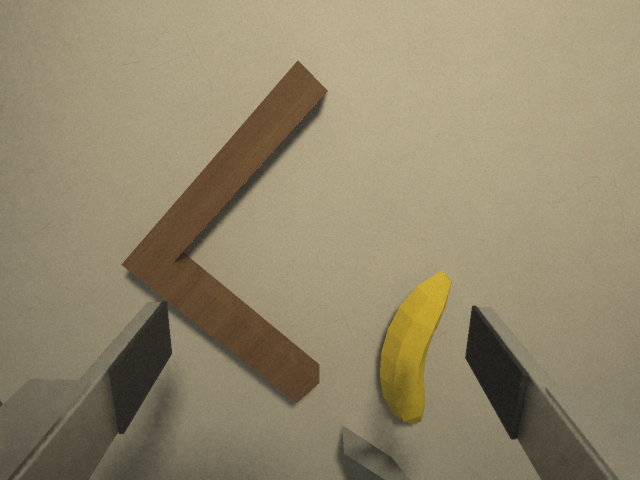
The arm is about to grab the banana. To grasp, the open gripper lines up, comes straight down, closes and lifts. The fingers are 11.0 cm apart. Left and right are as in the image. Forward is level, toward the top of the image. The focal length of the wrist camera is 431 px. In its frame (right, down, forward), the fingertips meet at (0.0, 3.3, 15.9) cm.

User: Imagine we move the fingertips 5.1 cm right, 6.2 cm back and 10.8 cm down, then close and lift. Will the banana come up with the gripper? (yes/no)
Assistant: yes

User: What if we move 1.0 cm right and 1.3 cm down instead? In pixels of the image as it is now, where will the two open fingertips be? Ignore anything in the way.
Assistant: (206, 311) and (482, 315)

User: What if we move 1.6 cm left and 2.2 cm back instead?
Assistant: (134, 378) and (420, 382)
